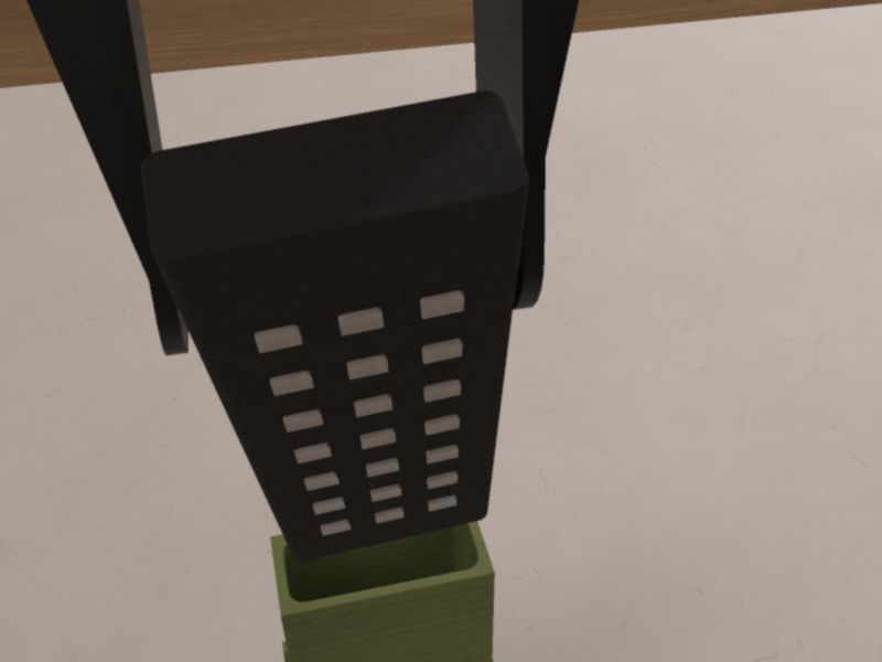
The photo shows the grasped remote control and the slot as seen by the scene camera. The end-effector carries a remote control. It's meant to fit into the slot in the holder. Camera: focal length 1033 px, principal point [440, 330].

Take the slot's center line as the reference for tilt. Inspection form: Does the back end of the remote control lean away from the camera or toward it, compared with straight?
The back end leans 22.3° toward the camera.

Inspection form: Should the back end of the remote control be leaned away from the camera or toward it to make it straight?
The back end should be leaned 22.3° away from the camera.

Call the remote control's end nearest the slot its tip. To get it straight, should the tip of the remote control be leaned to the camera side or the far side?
Lean it 22.3° to the camera side.

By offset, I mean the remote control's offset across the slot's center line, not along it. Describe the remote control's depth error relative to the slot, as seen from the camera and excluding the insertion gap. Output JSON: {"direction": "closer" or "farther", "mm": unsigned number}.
{"direction": "closer", "mm": 10.1}

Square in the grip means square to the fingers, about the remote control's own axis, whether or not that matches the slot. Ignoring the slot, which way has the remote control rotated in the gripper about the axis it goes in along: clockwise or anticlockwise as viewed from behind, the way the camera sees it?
anticlockwise

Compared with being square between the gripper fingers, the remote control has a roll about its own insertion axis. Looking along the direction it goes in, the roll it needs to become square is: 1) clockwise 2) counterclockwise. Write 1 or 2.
1

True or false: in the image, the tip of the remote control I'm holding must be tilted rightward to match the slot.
False

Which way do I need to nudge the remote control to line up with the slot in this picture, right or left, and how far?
Left, 1.8 mm

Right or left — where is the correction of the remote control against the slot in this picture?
Left

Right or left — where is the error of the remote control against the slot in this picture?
Right
